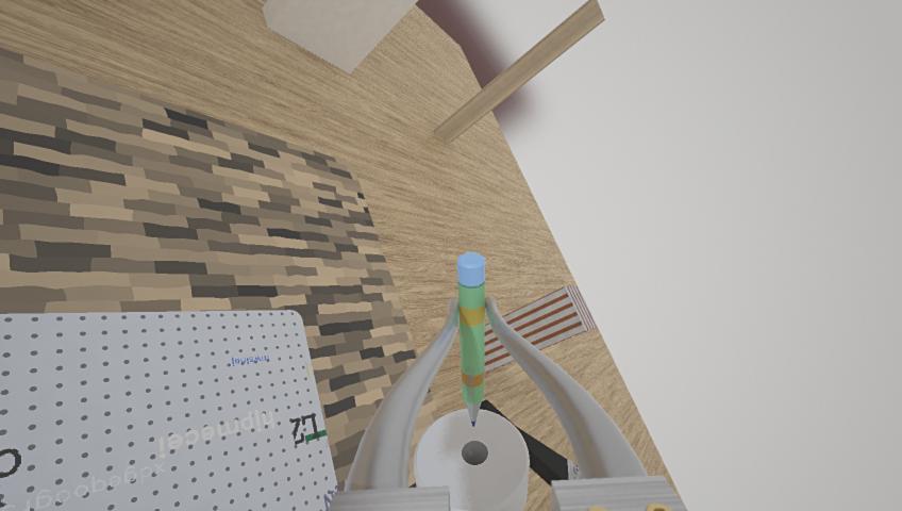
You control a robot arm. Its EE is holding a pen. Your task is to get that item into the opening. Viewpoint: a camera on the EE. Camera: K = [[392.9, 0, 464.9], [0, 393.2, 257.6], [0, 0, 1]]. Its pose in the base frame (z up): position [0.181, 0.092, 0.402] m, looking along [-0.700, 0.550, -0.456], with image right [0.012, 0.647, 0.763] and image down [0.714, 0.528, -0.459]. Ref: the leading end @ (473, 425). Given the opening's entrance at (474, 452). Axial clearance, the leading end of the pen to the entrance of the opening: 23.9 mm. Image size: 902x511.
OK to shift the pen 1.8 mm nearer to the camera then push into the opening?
Not yet. That move goes the wrong way. Tilt the pen's rear end 3° further from the camera, pivoting on its leading end. Move the pen 1.8 mm further from the camera. Then slide it straight in.
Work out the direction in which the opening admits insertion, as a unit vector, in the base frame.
[0.29, 0.75, -0.60]
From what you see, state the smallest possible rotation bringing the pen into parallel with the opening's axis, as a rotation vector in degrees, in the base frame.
[1, -2, -2]
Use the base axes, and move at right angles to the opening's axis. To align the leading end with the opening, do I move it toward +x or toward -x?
-x
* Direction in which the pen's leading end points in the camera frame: [0.02, 0.85, 0.53]
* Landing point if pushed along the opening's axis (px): (474, 455)
